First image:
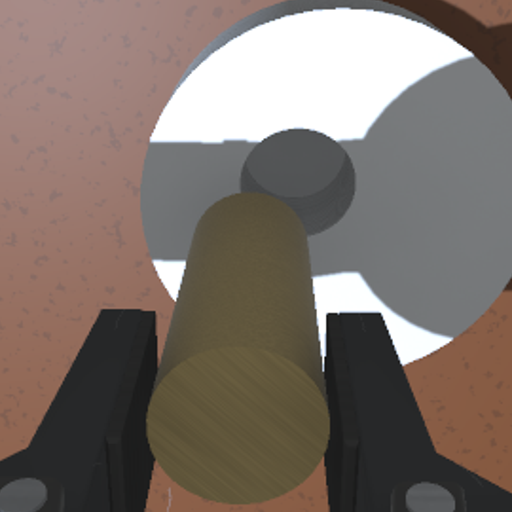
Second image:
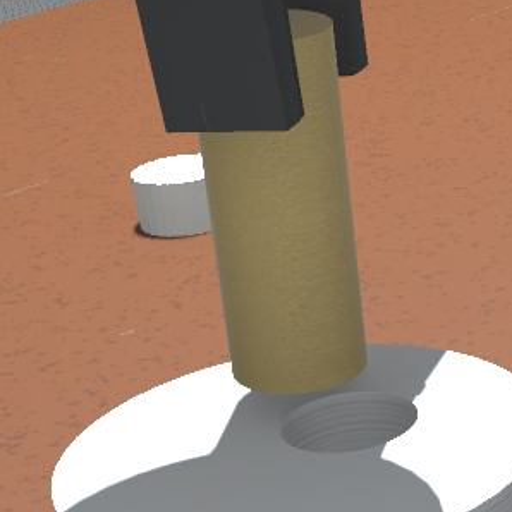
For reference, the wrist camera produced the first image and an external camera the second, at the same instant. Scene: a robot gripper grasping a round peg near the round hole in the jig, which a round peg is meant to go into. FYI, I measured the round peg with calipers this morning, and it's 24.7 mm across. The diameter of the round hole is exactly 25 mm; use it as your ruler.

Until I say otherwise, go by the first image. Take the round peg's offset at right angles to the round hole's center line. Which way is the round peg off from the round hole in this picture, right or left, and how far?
Left, 10.4 mm
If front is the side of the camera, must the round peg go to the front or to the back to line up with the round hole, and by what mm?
To the front, 11.9 mm.
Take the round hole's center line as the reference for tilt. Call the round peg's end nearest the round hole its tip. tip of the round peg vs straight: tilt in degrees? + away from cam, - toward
+2°
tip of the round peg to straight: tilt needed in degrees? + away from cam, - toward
-2°
